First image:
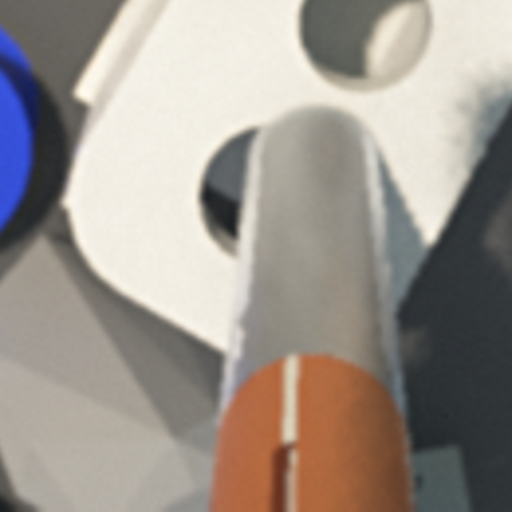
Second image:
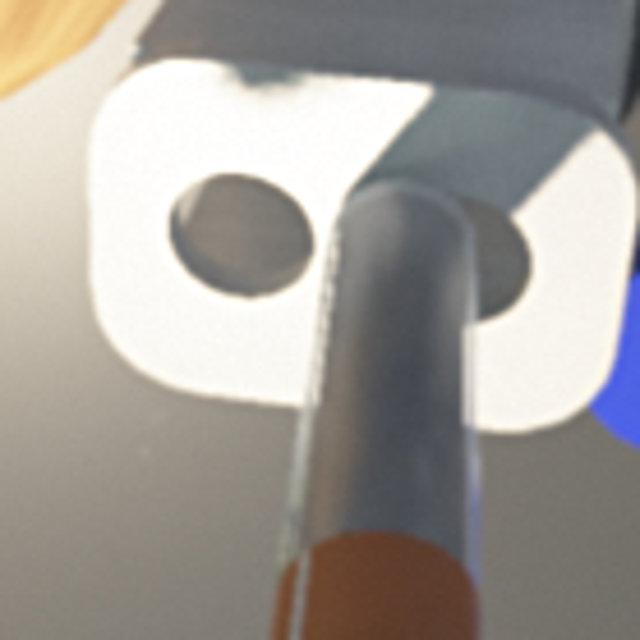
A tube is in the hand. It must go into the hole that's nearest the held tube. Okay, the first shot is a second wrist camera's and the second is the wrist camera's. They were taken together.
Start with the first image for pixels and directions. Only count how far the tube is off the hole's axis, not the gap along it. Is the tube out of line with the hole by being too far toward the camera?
Yes
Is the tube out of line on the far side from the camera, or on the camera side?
On the camera side, 3 mm.
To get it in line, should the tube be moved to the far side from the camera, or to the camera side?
To the far side from the camera, 3 mm.
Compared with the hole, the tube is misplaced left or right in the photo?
Right
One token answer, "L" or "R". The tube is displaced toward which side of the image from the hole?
R
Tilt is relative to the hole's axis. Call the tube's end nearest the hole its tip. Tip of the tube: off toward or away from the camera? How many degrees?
Toward, 3°
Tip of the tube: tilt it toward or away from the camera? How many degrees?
Away, 3°
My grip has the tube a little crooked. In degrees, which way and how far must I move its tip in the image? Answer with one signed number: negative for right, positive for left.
5°
